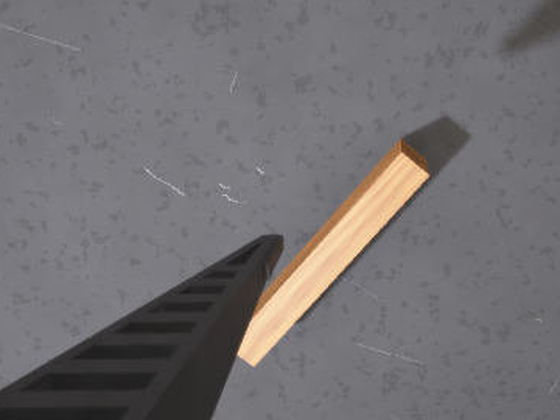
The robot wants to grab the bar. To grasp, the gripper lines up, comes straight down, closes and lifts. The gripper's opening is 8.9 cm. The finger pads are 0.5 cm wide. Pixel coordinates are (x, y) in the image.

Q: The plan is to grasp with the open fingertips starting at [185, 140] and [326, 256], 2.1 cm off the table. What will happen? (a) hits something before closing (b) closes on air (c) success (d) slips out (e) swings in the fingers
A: a
